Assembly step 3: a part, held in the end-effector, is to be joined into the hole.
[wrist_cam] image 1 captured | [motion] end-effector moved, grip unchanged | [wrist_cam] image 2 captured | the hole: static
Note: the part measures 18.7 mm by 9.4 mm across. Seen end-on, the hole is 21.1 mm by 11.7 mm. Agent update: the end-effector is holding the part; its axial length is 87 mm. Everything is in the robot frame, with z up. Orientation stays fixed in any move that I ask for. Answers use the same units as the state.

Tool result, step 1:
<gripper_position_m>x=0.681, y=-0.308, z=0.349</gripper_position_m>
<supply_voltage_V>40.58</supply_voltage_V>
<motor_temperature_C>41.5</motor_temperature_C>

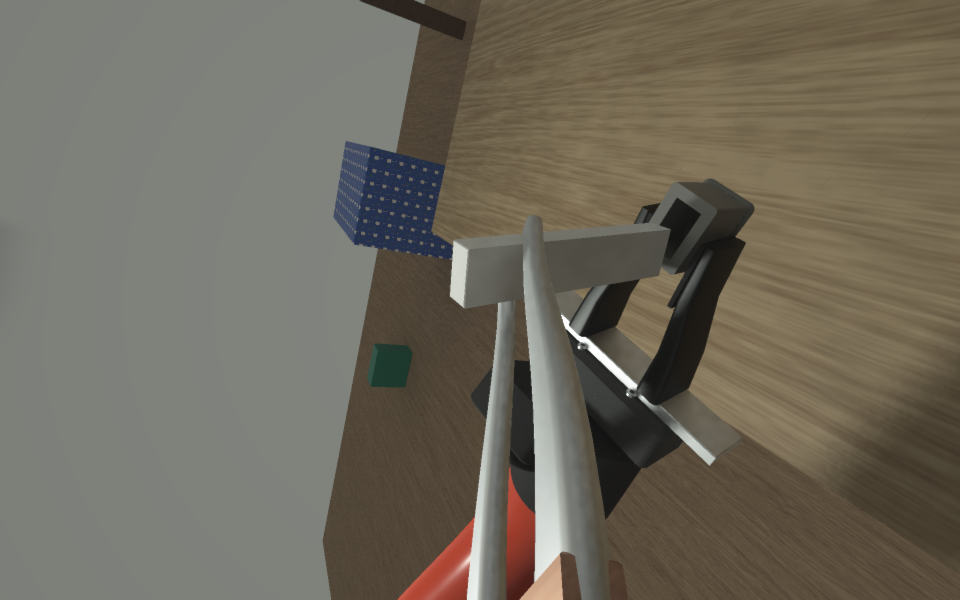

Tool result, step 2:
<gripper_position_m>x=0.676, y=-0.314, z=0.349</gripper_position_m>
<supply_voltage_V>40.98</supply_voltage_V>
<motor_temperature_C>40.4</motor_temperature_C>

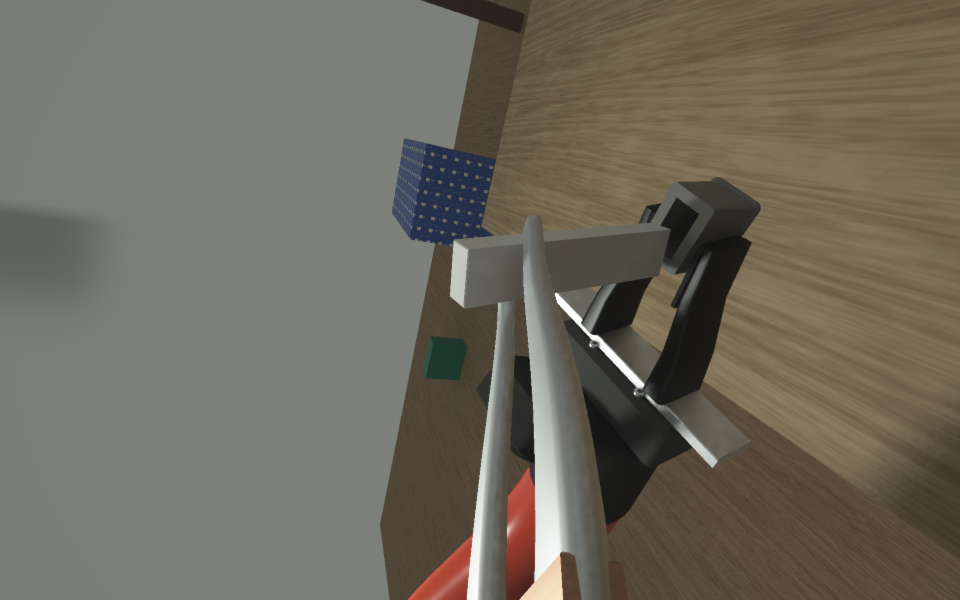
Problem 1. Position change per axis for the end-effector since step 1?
x=-0.005, y=-0.006, z=0.000
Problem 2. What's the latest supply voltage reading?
40.98 V
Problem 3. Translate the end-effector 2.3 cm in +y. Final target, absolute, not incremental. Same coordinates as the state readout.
x=0.676, y=-0.291, z=0.349
